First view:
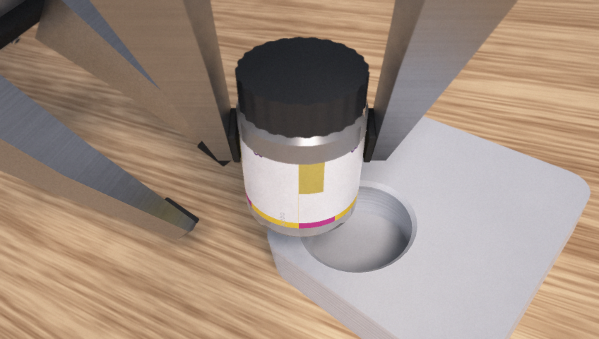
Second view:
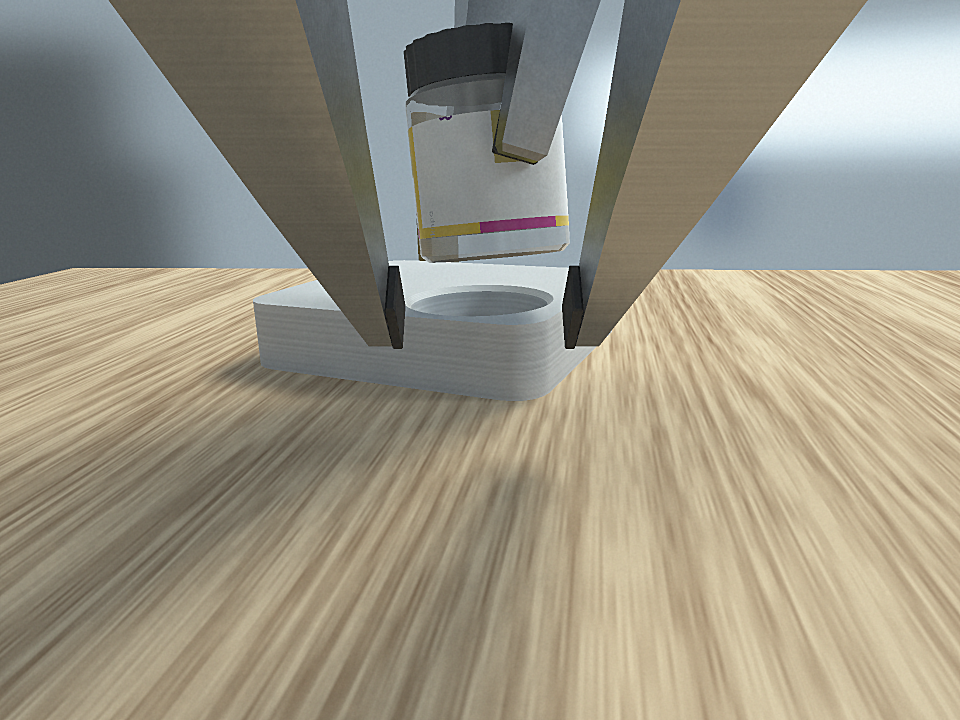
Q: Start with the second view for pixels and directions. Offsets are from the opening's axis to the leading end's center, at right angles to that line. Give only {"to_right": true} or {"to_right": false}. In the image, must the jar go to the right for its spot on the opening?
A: {"to_right": false}
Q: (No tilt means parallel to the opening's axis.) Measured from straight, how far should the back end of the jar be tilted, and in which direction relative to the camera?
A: 7°, toward the camera
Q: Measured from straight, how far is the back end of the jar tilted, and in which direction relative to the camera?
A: 7°, away from the camera
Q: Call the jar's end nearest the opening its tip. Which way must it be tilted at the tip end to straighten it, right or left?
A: left
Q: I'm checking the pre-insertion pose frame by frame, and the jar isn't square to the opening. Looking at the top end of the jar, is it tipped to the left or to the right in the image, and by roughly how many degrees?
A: To the left, about 4°
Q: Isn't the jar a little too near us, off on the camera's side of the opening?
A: Yes
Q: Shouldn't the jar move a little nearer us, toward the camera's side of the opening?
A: No
